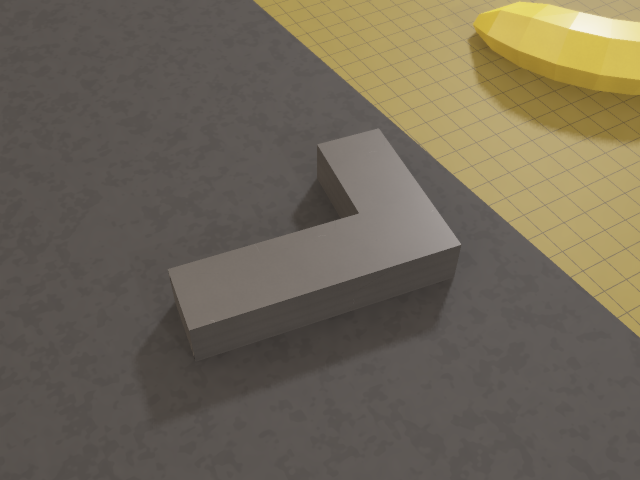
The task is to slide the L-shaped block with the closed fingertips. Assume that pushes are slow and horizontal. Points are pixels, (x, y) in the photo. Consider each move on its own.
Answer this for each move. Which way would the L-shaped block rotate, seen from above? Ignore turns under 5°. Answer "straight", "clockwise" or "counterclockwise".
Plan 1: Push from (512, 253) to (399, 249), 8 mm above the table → straight
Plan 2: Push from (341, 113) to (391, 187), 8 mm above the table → clockwise
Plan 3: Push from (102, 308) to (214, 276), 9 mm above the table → straight
